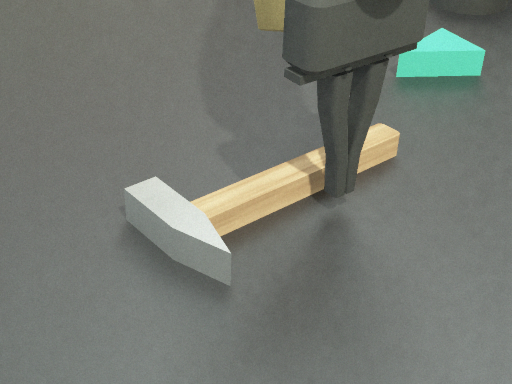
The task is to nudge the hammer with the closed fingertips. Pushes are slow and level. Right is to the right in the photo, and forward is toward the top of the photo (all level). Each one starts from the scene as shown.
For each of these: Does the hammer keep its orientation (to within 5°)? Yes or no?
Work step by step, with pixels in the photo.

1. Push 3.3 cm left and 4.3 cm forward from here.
Center of mass: (190, 218)
Path: (339, 190) to (287, 155)
Looking along the push, its line passes 9.7 cm right of the center of mass.
Pushing on the right turns it counterclockwise.
Answer: No

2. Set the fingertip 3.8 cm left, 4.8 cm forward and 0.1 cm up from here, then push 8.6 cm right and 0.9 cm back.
Center of mass: (190, 218)
Path: (280, 150) to (402, 160)
Looking along the push, its line passes 8.7 cm left of the center of mass.
Pushing on the left turns it clockwise.
Answer: No

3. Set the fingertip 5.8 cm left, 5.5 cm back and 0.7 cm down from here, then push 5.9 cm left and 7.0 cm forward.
Center of mass: (190, 218)
Path: (251, 245) to (165, 181)
Looking along the push, its line passes 1.6 cm right of the center of mass.
Pushing on the right turns it counterclockwise.
Answer: No

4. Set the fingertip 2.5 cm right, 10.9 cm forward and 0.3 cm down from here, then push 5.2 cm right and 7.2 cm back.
Center of mass: (190, 218)
Path: (358, 118) to (442, 168)
Looking along the push, its line passes 18.2 cm left of the center of mass.
Pushing on the left turns it clockwise.
Answer: No

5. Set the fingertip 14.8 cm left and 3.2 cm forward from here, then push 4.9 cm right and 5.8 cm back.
Center of mass: (190, 218)
Path: (123, 158) to (187, 207)
Looking along the push, its line passes 0.3 cm left of the center of mass.
That leaves almost no lever to turn it.
Answer: Yes

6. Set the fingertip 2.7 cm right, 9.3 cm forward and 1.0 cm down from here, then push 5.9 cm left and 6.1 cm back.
Center of mass: (190, 218)
Path: (361, 136) to (288, 175)
Looking along the push, its line passes 0.1 cm left of the center of mass.
That leaves almost no lever to turn it.
Answer: Yes

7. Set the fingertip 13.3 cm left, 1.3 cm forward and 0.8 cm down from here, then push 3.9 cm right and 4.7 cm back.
Center of mass: (190, 218)
Path: (141, 183) to (194, 225)
Looking along the push, its line passes 0.2 cm left of the center of mass.
That leaves almost no lever to turn it.
Answer: Yes

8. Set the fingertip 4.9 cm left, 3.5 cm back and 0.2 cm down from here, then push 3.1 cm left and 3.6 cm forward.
Center of mass: (190, 218)
Path: (266, 220) to (220, 187)
Looking along the push, its line passes 3.6 cm right of the center of mass.
Pushing on the right turns it counterclockwise.
Answer: No
